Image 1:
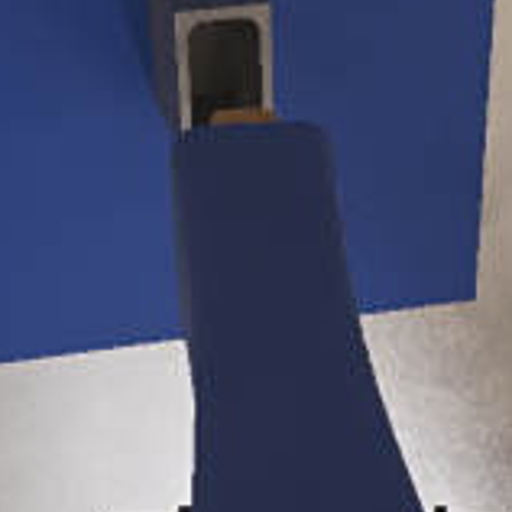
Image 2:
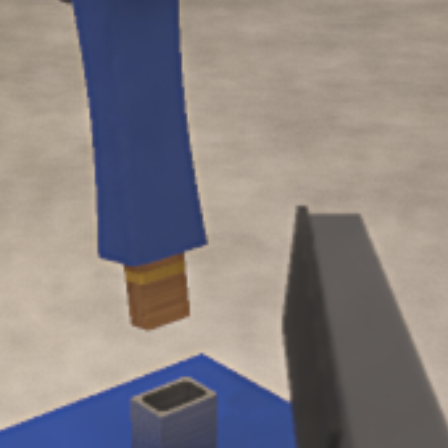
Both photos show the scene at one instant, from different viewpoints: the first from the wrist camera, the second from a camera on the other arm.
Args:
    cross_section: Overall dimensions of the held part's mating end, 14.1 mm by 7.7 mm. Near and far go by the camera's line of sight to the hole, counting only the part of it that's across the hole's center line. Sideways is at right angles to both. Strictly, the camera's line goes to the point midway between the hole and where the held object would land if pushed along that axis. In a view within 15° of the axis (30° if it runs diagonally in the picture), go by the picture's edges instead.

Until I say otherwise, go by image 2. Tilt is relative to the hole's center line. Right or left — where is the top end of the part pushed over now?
It is pushed over to the left.
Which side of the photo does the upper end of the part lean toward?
The left.
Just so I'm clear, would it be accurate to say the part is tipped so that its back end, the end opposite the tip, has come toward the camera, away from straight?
No
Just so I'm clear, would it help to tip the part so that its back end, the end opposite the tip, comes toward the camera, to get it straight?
Yes
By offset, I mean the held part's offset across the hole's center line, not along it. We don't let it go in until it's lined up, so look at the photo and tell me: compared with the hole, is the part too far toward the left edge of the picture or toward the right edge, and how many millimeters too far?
Toward the left edge, 3 mm
